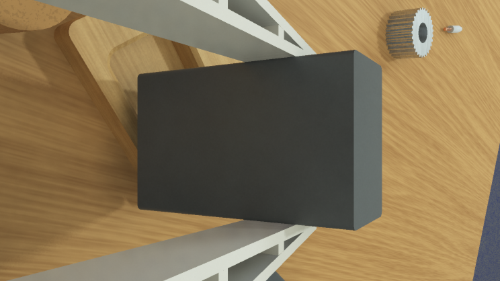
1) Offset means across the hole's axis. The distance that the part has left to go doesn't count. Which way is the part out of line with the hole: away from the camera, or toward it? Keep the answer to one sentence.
It is out of line toward the camera.
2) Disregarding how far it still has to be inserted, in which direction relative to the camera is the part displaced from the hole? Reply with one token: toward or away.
toward
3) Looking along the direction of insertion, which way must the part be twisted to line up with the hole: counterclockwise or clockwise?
counterclockwise
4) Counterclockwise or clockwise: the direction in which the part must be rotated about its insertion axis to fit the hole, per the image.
counterclockwise
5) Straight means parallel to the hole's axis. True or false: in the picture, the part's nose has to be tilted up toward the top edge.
True
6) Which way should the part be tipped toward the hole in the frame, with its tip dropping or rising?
rising
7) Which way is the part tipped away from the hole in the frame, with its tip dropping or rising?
dropping
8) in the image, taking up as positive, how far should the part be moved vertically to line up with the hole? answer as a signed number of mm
+19.1 mm
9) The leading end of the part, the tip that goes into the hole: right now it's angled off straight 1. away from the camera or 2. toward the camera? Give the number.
2
